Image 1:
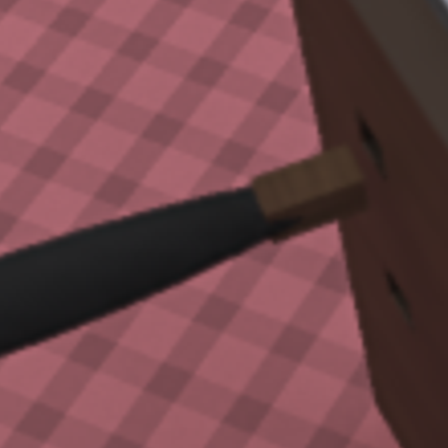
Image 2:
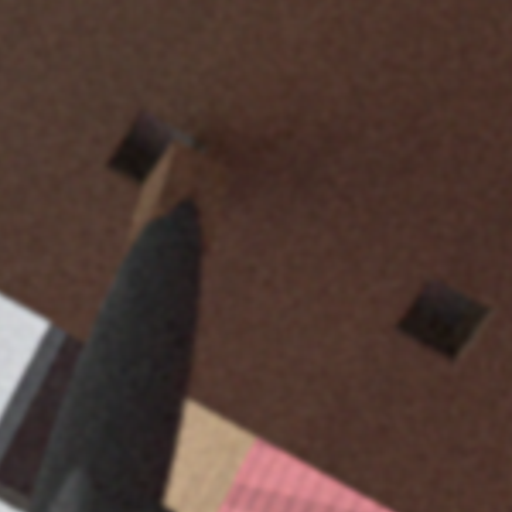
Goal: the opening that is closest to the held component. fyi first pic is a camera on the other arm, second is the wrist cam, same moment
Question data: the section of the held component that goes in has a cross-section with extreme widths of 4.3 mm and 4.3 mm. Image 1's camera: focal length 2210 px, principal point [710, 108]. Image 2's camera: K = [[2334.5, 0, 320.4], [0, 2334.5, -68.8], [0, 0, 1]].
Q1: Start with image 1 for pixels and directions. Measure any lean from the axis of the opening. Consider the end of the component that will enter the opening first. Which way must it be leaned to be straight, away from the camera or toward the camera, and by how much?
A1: Away from the camera, 3°

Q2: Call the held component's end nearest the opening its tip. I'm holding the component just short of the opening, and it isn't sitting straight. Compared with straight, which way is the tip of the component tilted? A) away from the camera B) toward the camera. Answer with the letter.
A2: B

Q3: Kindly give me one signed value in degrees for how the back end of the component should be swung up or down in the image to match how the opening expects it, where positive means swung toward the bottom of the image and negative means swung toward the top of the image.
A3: +4°

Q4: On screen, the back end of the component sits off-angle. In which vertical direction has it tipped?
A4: Up

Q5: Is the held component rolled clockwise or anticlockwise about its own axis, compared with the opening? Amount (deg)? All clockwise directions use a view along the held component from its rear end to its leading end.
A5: 0 degrees

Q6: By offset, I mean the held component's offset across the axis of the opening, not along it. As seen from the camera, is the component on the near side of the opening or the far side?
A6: far

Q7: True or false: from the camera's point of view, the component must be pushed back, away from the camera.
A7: False

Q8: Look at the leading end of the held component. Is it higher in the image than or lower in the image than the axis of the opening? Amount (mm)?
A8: lower, 2.1 mm

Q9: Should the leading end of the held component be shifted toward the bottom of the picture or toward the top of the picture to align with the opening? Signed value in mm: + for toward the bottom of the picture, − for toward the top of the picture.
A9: -2.1

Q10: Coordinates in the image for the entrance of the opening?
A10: [370, 144]

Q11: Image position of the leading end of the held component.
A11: [358, 176]

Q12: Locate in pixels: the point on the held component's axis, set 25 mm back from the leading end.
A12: [72, 280]

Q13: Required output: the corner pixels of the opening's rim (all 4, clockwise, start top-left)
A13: [355, 107], [380, 146], [386, 181], [361, 142]

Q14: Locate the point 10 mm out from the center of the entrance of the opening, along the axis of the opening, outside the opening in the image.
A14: [262, 192]

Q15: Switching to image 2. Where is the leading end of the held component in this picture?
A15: [188, 175]

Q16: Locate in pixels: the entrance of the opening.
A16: [155, 156]

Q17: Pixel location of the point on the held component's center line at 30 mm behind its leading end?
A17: [111, 453]

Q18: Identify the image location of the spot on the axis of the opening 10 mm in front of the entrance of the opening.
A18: [138, 225]

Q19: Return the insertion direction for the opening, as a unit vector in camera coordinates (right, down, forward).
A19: [0.04, -0.35, 0.94]

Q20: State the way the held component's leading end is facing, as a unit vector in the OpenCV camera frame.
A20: [0.09, -0.42, 0.90]

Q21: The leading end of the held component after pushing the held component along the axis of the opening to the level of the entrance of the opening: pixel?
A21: [190, 163]

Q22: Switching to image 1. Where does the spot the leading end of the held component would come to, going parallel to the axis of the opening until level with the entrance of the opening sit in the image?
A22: [378, 167]

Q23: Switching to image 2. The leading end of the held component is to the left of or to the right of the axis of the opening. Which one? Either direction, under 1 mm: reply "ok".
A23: right
